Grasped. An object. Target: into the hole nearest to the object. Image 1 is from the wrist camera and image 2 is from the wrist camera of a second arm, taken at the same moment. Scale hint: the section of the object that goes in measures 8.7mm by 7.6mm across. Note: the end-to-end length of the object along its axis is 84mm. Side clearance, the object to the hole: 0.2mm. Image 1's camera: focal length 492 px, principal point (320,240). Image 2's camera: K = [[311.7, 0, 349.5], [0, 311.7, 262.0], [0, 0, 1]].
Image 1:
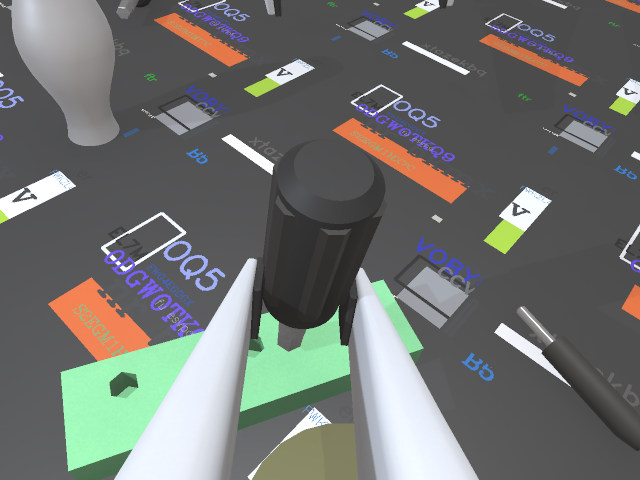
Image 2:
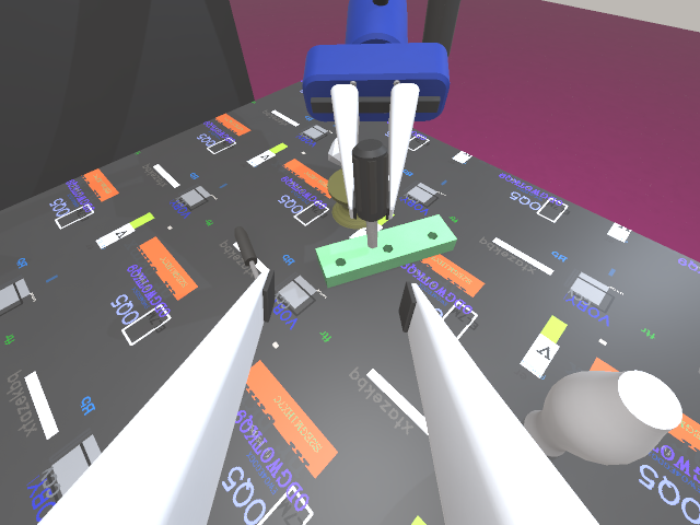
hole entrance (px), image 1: (250,346)
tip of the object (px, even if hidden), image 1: (289,339)
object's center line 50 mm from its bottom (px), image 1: (310,260)
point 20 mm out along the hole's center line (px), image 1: (249,313)
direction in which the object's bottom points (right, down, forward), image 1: [-0.15, 0.55, 0.82]
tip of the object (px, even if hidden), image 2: (372,245)
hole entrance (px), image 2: (387,248)
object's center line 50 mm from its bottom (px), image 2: (371,192)
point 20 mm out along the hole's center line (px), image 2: (390,231)
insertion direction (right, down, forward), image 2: [0.02, 0.60, 0.80]
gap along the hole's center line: 4.0 mm
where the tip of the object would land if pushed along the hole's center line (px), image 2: (372,248)
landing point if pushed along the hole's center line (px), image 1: (288,345)
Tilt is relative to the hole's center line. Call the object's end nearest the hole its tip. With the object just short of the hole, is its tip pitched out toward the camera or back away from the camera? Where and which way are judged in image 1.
Back away from the camera
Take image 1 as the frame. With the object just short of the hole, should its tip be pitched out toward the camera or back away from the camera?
Out toward the camera
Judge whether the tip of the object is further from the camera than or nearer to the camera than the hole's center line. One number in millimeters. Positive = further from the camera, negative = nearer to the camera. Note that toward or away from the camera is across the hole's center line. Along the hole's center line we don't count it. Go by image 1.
0.2
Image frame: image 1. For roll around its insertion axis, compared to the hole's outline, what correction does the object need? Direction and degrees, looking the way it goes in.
Counterclockwise 23°
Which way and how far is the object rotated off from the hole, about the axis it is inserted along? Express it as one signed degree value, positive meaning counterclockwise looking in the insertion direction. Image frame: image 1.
-23°
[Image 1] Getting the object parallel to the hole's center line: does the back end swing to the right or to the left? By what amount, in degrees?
left, 3 deg
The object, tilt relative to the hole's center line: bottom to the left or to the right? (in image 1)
left
